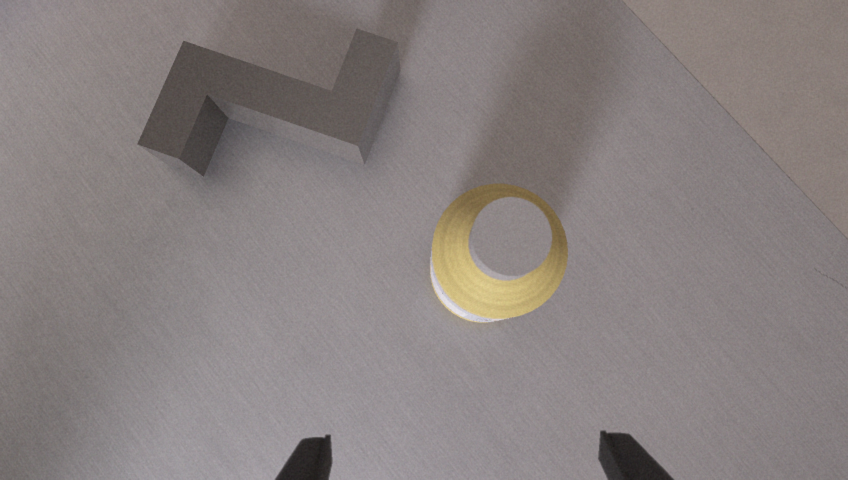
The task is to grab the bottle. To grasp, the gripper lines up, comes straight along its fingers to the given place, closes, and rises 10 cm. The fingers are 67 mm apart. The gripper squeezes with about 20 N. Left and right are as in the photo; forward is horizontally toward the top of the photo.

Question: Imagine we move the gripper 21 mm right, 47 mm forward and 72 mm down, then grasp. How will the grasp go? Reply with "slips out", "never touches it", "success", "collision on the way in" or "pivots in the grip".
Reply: slips out

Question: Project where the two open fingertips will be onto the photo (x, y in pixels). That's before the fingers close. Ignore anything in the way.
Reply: [418, 284] and [593, 281]

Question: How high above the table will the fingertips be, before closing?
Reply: 89 mm
